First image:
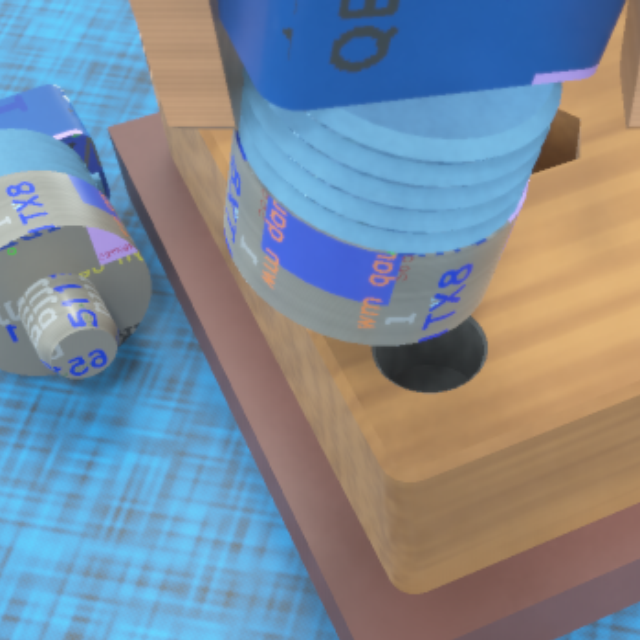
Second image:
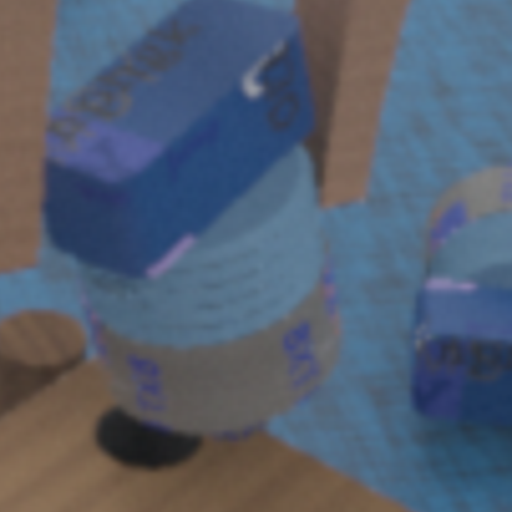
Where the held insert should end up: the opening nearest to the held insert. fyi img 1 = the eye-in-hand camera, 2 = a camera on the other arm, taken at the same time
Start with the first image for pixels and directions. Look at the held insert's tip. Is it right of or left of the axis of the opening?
left
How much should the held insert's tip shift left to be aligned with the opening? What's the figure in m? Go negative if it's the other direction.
-0.0100
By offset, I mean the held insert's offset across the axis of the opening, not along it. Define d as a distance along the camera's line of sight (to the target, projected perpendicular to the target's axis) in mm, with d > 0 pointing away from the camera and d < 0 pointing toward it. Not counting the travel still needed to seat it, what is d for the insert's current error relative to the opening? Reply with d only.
4.4
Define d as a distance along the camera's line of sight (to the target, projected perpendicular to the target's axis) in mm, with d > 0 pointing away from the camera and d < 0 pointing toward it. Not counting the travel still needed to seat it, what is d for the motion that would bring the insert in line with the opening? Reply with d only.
-4.4
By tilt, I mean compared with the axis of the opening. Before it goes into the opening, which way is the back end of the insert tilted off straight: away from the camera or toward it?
The back end is tilted 2° toward the camera.
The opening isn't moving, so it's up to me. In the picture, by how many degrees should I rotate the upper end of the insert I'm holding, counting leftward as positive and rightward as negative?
14°
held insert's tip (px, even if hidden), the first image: (344, 304)
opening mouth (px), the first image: (429, 346)
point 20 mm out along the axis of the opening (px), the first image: (428, 223)
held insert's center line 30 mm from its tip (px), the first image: (396, 103)
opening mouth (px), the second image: (148, 433)
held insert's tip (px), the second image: (234, 411)
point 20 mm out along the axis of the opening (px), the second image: (156, 307)
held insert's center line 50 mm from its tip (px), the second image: (167, 97)
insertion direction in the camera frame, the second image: [-0.02, 0.87, 0.50]
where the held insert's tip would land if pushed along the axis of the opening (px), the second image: (232, 432)
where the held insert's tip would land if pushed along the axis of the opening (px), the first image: (346, 323)
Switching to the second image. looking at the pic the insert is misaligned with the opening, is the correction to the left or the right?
to the left
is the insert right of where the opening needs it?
yes
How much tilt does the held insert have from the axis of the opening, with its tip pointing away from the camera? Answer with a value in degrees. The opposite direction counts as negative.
6
